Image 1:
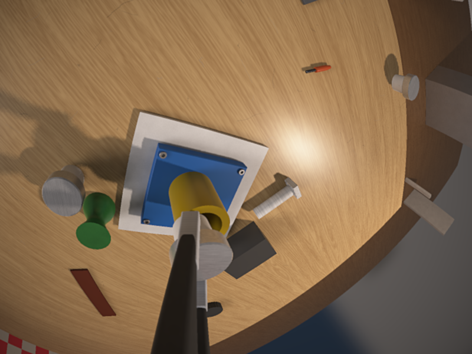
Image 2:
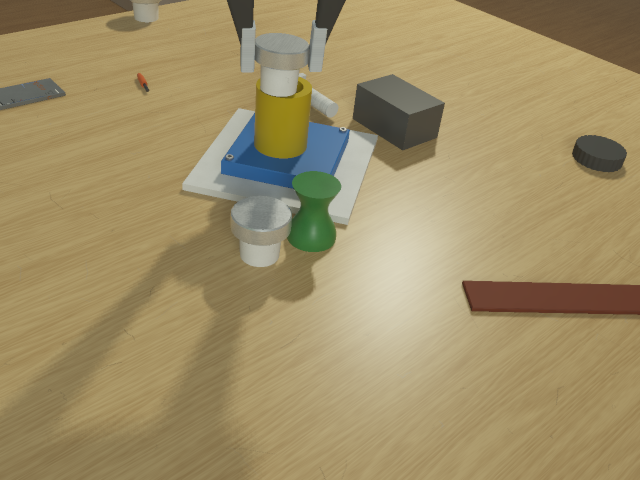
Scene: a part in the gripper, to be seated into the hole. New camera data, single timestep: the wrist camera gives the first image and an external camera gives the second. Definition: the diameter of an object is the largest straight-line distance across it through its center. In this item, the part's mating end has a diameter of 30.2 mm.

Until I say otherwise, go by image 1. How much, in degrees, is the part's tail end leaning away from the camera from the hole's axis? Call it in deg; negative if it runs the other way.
2
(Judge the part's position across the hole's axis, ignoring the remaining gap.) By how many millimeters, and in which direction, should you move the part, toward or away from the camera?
8 mm away from the camera
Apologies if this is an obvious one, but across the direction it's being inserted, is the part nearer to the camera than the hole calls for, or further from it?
nearer
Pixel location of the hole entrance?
[203, 227]
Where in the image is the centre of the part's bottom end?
[190, 226]
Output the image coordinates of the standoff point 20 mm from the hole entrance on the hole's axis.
[210, 245]
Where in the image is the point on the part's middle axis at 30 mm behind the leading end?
[200, 256]
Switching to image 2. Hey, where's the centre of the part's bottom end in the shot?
[278, 88]
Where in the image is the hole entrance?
[284, 85]
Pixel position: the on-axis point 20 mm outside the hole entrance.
[285, 62]
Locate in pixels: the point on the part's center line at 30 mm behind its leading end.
[281, 52]
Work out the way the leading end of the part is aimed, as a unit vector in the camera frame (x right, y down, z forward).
[-0.12, 0.80, 0.58]
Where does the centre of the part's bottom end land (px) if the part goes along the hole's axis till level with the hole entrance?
[278, 91]
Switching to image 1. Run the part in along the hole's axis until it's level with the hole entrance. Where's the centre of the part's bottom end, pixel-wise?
[189, 224]
